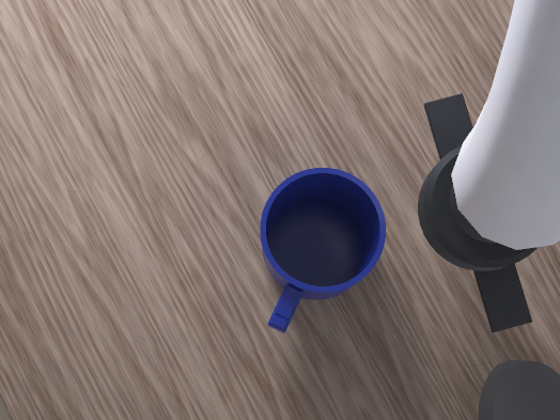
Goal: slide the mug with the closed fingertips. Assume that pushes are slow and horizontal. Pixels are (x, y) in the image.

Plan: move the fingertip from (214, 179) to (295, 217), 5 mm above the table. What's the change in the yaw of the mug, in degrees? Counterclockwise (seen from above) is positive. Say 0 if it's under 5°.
-18
